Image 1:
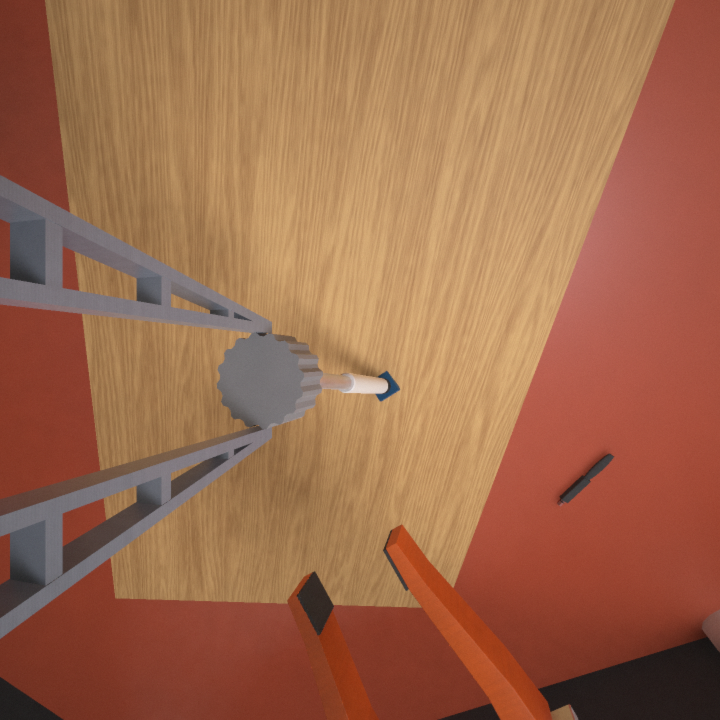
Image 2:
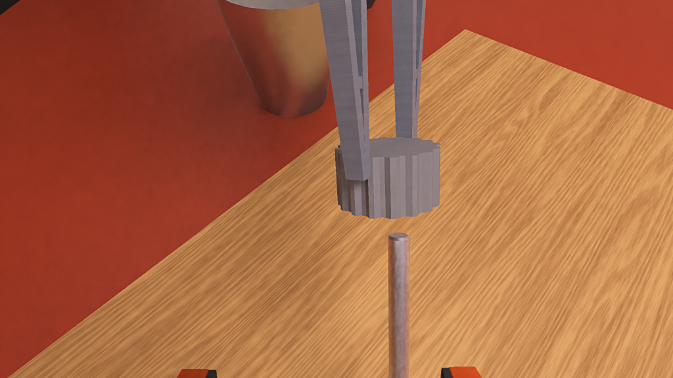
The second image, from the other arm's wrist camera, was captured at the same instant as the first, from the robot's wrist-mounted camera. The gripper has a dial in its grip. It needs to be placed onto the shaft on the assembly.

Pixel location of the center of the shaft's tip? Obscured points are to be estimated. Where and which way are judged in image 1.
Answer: (303, 379)

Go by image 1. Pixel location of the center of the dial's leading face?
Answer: (282, 378)

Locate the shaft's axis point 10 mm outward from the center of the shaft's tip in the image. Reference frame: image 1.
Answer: (292, 378)

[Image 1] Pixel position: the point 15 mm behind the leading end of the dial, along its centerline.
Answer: (263, 380)

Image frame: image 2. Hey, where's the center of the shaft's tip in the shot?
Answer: (399, 235)

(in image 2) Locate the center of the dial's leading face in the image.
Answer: (388, 201)

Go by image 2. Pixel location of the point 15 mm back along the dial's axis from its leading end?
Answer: (387, 155)

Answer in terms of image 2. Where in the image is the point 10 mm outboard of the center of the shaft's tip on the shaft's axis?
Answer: (399, 205)

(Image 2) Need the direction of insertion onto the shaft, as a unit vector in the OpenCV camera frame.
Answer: [0.03, 0.98, 0.21]

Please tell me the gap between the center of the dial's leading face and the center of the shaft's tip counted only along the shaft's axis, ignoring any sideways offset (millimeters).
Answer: 10.9 mm

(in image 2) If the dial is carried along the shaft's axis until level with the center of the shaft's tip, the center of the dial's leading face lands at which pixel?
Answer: (388, 233)

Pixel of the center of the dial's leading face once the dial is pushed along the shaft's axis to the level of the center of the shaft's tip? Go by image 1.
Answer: (294, 379)

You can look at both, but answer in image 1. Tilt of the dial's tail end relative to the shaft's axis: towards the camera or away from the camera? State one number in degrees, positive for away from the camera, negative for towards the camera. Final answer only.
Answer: -1

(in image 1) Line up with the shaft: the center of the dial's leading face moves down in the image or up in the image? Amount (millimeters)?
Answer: Up, 0.4 mm

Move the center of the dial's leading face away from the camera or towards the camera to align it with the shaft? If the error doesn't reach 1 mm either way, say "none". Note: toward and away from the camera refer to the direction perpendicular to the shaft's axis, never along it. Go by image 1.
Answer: Towards

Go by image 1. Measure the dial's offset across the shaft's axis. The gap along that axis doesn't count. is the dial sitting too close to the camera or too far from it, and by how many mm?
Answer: too far from the camera, 3.7 mm

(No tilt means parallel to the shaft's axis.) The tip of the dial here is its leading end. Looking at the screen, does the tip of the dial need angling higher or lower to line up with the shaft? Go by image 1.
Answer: Lower

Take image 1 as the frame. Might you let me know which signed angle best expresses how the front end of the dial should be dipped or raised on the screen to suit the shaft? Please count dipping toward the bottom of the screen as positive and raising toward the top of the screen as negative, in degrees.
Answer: +4°

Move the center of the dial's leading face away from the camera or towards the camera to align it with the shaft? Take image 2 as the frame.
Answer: Towards
